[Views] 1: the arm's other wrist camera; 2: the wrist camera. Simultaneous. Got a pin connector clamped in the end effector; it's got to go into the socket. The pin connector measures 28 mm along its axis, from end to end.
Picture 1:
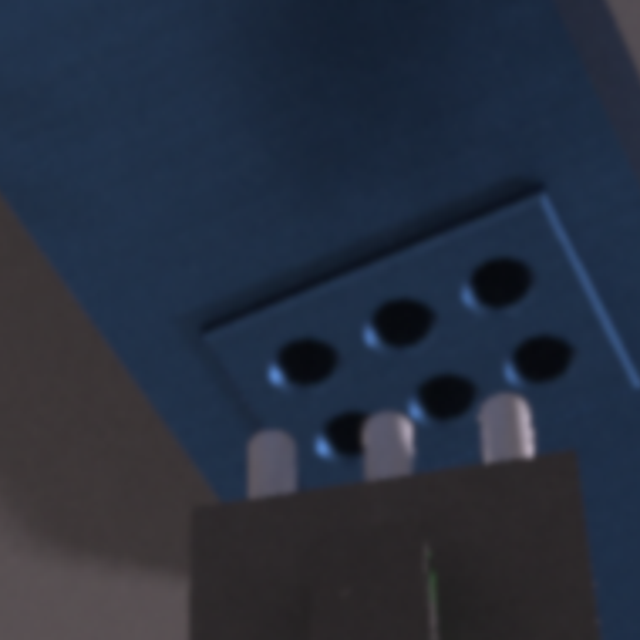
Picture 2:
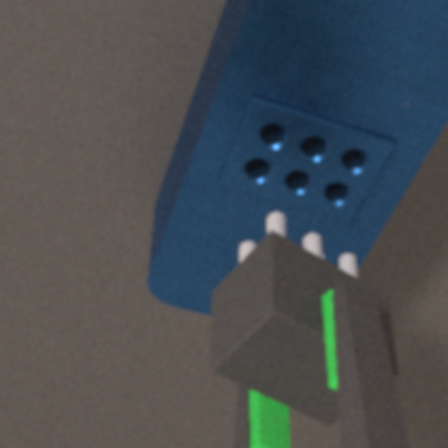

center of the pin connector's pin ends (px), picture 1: (396,474)
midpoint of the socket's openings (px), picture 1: (424,365)
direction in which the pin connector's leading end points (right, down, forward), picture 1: [-0.01, -0.77, 0.64]
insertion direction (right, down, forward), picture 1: [-0.01, -0.78, 0.63]
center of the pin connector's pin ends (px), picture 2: (298,254)
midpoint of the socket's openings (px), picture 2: (305,165)
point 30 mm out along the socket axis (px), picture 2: (312,277)
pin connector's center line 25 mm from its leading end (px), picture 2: (303,360)
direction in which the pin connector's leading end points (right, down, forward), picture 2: [-0.01, -0.78, 0.62]
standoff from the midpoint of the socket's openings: 0.0179 m
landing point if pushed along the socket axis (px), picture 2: (295,190)
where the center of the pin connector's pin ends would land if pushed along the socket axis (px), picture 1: (386,310)
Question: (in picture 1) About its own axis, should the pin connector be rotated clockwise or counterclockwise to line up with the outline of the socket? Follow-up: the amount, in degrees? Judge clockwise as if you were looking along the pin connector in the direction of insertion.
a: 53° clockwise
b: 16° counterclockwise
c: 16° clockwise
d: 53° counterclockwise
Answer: b
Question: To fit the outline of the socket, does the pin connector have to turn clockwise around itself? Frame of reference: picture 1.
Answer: no
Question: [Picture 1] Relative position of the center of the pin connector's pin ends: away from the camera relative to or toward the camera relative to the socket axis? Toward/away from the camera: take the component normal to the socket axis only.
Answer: toward
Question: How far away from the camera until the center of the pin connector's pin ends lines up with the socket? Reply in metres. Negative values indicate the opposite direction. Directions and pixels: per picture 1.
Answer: 0.0054
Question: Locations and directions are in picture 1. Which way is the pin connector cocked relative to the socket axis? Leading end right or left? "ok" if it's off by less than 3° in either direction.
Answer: ok
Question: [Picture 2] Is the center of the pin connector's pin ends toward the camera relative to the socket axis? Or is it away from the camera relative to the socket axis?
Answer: away
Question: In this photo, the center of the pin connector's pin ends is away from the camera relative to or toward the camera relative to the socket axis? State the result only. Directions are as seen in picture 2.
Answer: away
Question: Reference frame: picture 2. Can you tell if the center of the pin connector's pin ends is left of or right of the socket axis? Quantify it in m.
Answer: left, 0.0022 m
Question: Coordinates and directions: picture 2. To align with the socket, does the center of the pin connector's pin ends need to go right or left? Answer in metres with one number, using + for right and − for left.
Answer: 0.0022
